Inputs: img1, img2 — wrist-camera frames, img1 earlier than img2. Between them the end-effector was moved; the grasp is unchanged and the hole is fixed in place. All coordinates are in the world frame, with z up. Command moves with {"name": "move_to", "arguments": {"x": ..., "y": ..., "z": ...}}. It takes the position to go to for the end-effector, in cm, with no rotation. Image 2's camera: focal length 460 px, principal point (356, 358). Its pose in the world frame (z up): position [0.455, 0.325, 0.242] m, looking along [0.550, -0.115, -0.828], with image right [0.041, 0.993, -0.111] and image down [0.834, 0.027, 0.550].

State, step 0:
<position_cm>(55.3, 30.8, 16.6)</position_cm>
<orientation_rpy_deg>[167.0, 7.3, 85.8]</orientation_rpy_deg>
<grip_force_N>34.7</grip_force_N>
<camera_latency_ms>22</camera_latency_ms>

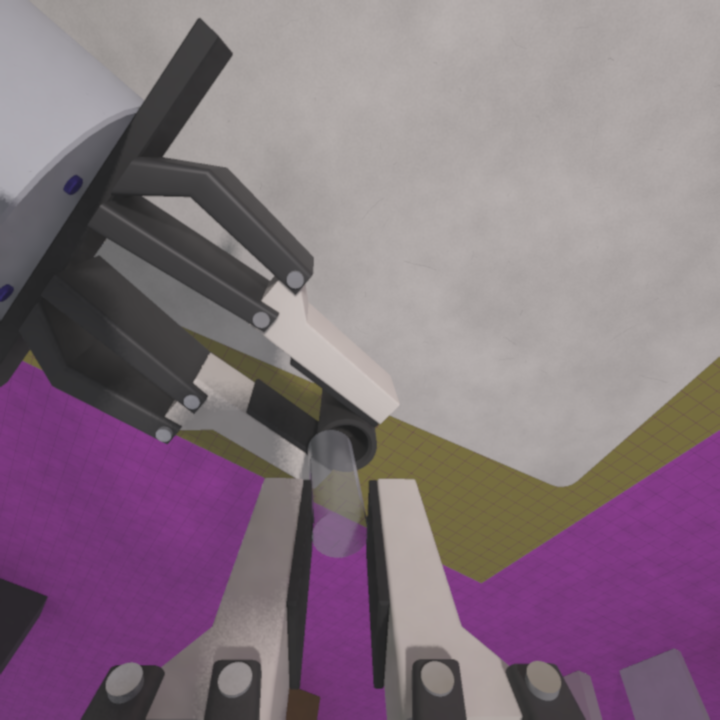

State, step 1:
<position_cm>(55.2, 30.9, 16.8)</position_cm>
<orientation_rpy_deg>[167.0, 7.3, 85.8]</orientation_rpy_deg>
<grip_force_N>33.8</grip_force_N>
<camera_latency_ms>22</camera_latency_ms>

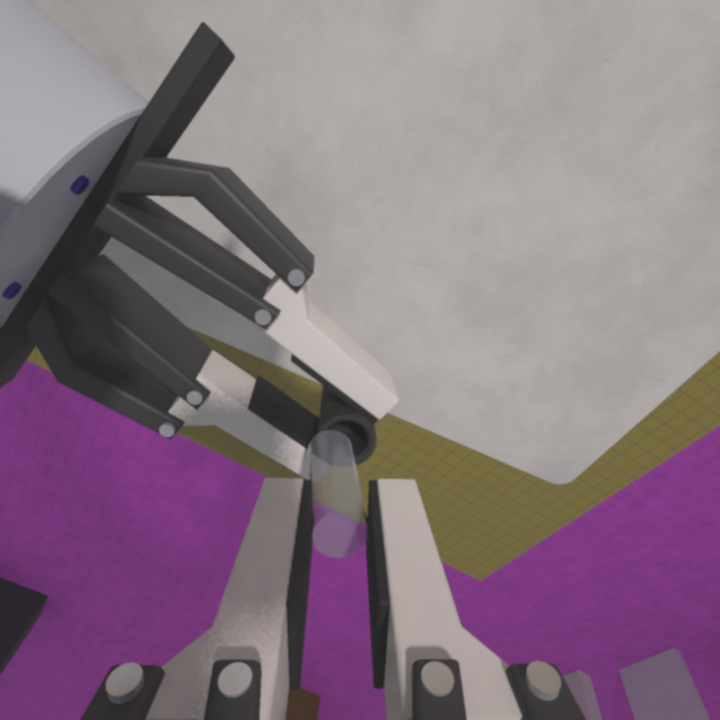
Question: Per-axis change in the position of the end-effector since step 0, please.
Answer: (-0.1, 0.1, 0.2)
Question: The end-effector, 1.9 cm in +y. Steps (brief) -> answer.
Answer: Now at (55.2, 30.9, 16.8)
Move by (0.0, 1.9, 0.0)
x: 55.2 + 0.0 = 55.2
y: 30.9 + 1.9 = 32.8
z: 16.8 + 0.0 = 16.8
Answer: {"name": "move_to", "arguments": {"x": 55.2, "y": 32.8, "z": 16.8}}
